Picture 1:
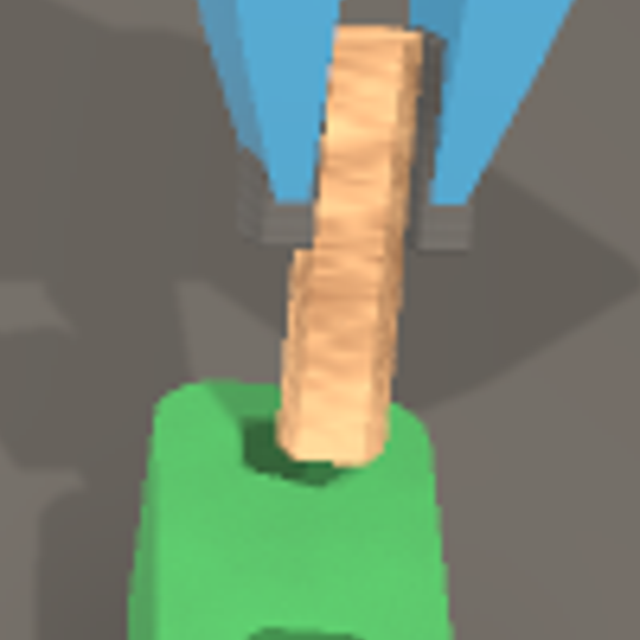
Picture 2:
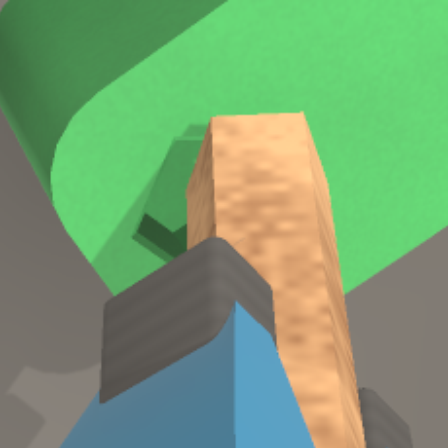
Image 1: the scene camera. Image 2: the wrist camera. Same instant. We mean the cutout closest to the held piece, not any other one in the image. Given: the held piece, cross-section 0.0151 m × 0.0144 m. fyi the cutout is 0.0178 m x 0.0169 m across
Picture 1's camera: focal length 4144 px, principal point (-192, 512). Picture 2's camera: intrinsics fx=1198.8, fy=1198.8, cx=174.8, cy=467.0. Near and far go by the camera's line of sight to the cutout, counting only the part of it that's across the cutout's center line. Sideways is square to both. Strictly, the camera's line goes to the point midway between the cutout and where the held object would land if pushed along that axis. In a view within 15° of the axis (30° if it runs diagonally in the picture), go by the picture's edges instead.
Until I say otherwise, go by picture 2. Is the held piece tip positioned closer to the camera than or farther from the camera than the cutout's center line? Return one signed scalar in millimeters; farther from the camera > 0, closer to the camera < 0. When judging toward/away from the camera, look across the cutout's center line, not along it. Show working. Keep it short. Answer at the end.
Picture 2: tip at (257, 167), cutout at (217, 207)
Picture 1: tip at (330, 450), cutout at (297, 447)
Let g be the gap along the axis, d the offset away from picture 2's camera, and s the offset to the right in picture 2
s ≈ 5.9 mm
In picture 2 it looks -0.7 mm out along the axis: 0.54 g + 0.84 d - 0.03 s = -0.7
In picture 1 it looks 0.3 mm out along the axis: 0.82 g - 0.15 d - 0.56 s = 0.3
Solving: g = 3.8 mm, d = -3.1 mm
Answer: -3.1
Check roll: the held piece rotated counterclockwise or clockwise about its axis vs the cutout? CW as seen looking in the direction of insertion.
Counterclockwise
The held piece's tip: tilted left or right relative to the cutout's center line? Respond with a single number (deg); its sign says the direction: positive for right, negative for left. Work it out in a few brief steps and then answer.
Tip at (257, 167)
10 mm back along its center line: (262, 227)
If it were straight, that would be at (293, 208)
The difference has a component of 36.1 px left
At about 10.23 px/mm, that's 36.1 / 10.23 = 3.5 mm
Its rear end leans asin(3.5 / 10) = 20° that way, so its tip points right
Answer: 20
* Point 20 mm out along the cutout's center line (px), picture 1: (317, 331)
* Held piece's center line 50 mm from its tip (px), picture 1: (363, 99)
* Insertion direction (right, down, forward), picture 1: [-0.06, 0.80, 0.60]
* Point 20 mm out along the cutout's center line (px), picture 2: (285, 296)
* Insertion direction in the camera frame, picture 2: [-0.31, -0.60, 0.74]
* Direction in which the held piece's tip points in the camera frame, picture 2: [-0.01, -0.77, 0.64]
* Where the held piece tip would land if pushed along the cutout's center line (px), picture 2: (244, 152)
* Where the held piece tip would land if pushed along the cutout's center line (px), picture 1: (326, 472)
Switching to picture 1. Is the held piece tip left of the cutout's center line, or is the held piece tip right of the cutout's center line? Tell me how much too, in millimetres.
Right, 4.6 mm
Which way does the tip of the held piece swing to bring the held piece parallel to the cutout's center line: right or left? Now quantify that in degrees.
Left, 4°
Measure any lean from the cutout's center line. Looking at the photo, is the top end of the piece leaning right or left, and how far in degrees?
Left, 4°
